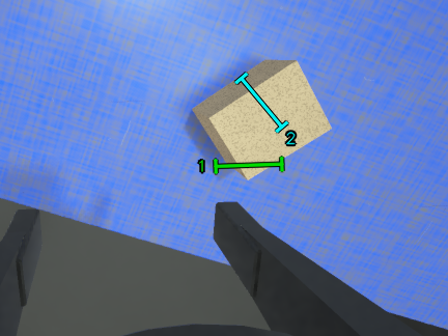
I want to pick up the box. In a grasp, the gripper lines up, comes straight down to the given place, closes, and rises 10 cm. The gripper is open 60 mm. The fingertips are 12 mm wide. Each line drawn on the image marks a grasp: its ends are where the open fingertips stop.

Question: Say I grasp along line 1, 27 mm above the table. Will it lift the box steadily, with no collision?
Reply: No
